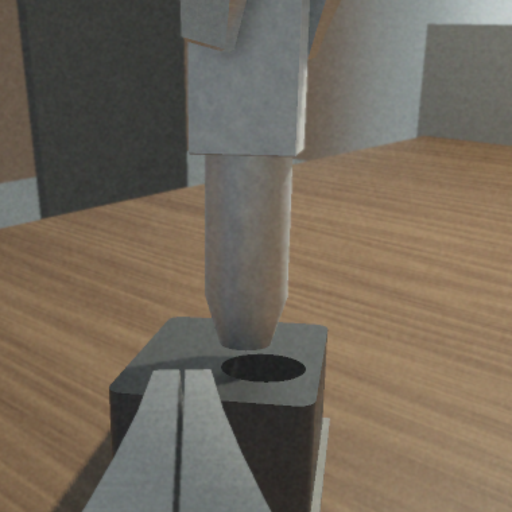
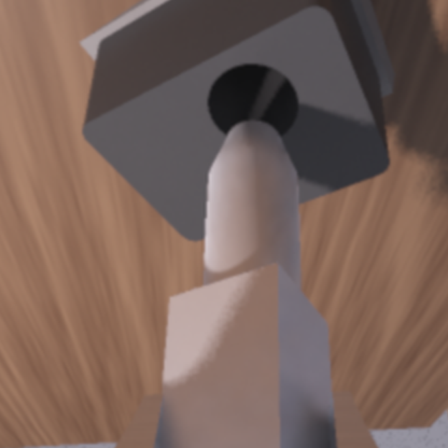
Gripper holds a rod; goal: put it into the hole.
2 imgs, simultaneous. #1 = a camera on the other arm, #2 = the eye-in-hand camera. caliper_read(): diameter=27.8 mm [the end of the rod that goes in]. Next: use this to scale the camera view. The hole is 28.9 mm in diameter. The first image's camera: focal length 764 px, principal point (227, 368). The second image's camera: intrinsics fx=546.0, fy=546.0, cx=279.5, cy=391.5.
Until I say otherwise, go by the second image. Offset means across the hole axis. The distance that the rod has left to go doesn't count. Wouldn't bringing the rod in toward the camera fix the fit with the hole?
Yes
